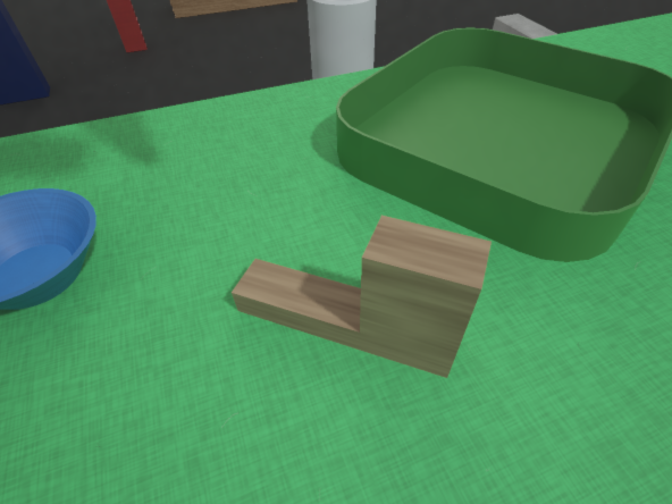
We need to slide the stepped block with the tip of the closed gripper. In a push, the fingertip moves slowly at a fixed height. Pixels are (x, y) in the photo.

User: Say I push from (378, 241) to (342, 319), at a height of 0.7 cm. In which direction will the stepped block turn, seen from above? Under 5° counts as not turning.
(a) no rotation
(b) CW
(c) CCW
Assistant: c
